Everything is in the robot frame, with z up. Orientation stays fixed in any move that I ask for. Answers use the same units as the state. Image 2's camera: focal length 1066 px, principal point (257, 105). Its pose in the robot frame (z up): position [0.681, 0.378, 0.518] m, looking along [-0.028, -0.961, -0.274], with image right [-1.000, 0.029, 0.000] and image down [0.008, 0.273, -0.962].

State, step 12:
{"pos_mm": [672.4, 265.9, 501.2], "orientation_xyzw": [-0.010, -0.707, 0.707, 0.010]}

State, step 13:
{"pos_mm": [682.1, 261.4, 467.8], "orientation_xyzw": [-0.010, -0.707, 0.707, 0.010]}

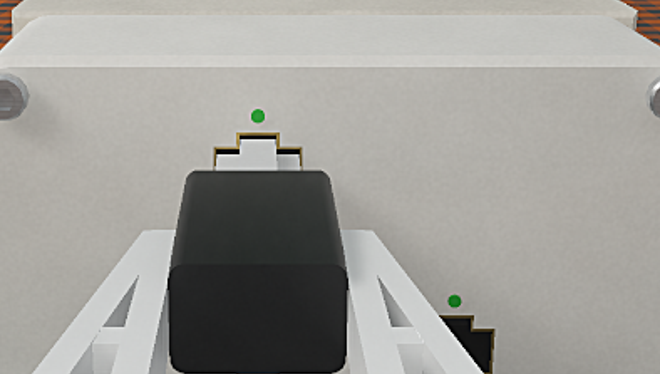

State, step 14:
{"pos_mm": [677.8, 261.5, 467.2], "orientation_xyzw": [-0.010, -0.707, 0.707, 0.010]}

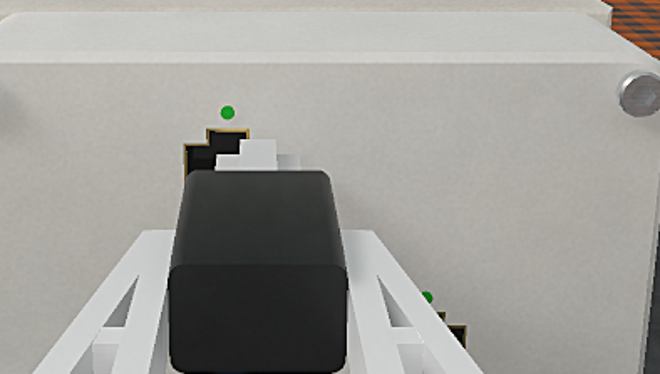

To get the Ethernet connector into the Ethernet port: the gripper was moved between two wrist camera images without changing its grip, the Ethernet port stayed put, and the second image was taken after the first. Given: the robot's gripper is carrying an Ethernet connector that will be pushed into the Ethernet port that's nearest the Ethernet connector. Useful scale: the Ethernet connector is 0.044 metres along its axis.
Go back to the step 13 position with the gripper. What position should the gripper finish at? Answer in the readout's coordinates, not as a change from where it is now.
[682.1, 261.4, 467.8]
